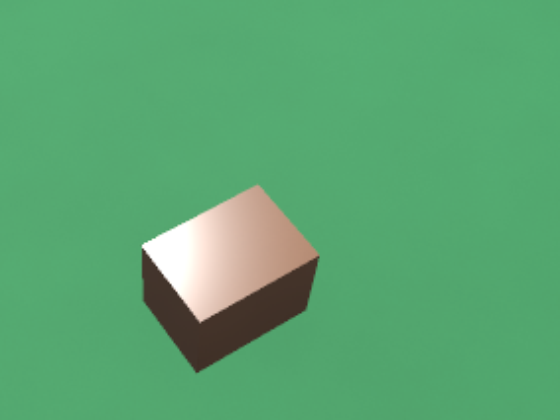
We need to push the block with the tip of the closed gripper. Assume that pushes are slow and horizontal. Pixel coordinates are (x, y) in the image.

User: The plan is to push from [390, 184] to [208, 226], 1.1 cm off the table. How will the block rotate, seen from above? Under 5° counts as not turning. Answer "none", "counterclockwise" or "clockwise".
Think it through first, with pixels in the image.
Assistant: In the image, it goes mostly left.
The center of mass is at [227, 279].
The push's line passes above the center of mass.
Pushing left, above the center of mass, turns it counterclockwise.
Answer: counterclockwise
